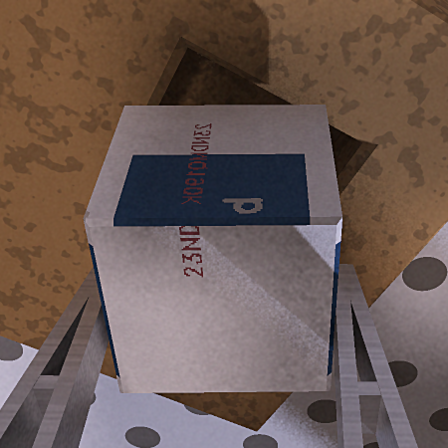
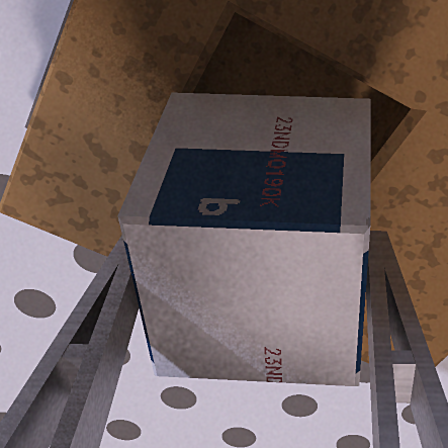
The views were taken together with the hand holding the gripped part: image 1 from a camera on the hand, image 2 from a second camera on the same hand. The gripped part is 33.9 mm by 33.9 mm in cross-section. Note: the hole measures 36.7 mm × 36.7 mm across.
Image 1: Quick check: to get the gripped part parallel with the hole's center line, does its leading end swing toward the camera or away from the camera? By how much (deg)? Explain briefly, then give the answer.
If it were straight, the gripped part would be seen about 33° from end-on
It's seen about 32° from end-on
Its tail end leans 33 - 32 = 1° toward the camera, so its leading end points away from the camera
So: 1° toward

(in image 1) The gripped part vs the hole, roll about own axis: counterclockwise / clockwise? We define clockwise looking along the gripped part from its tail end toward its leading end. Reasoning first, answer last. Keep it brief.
Across its leading end, its midline runs from (142, 189) to (317, 188)
Matched to the hole, that would run from (148, 150) to (304, 223)
So it's rolled about 30° counterclockwise
So: Counterclockwise

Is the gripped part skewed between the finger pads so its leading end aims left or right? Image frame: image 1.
Left

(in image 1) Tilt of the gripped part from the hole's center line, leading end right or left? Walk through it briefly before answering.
Leading end at (229, 188)
30 mm back along its center line: (221, 294)
If it were straight, that would be at (213, 296)
The difference has a component of 7.0 px right
At about 6.65 px/mm, that's 7.0 / 6.65 = 1.1 mm
Its tail end leans asin(1.1 / 30) = 2° that way, so its leading end points left
So: Left

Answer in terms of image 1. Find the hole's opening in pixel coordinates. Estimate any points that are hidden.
(231, 177)

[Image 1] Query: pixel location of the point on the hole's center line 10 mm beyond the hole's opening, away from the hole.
(227, 206)

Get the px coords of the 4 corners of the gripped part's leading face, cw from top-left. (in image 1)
(130, 107), (320, 106), (314, 257), (152, 258)

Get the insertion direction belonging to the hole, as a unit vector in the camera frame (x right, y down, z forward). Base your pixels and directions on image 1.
[0.03, -0.63, 0.77]

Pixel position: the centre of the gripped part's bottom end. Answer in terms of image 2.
(274, 174)

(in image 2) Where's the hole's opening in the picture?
(277, 143)

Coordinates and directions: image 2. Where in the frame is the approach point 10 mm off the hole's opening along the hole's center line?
(274, 173)

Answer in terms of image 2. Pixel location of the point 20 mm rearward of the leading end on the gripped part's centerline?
(261, 245)

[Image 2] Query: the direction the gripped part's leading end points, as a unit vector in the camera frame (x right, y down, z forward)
[0.06, -0.65, 0.76]

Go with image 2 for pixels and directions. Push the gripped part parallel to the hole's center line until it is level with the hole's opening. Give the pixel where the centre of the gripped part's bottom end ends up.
(276, 153)

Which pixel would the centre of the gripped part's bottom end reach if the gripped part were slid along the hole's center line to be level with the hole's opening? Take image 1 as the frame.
(232, 167)

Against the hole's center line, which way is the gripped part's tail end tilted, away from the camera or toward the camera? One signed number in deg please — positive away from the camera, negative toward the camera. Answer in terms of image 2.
1

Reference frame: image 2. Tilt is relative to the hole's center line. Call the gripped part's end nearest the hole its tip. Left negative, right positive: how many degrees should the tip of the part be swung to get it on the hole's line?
-2°
